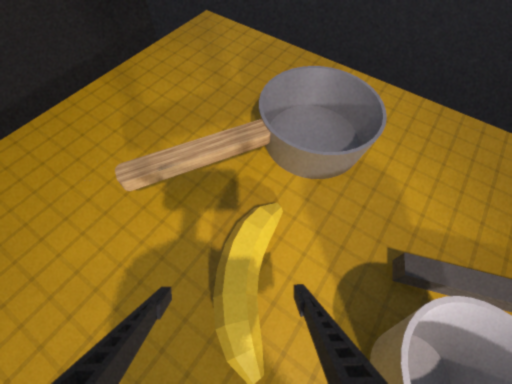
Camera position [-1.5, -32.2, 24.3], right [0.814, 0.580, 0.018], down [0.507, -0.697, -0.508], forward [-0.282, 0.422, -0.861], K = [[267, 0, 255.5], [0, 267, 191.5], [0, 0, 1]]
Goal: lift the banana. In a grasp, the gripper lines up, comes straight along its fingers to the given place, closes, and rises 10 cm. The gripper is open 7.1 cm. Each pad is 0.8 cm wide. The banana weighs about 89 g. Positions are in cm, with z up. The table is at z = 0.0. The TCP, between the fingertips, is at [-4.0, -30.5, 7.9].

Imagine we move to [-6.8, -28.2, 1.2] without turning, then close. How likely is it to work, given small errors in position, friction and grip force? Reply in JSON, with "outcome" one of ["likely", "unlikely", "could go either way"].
{"outcome": "likely"}

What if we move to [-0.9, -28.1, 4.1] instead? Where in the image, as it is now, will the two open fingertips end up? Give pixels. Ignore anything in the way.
[241, 301] and [341, 299]

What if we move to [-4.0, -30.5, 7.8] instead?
[172, 293] and [293, 291]

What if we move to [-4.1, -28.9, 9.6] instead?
[184, 261] and [312, 259]

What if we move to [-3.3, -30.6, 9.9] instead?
[171, 296] and [310, 294]

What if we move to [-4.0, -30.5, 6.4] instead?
[177, 297] and [290, 295]

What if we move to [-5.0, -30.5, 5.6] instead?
[169, 290] and [276, 288]

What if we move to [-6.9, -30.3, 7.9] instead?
[141, 261] and [256, 259]
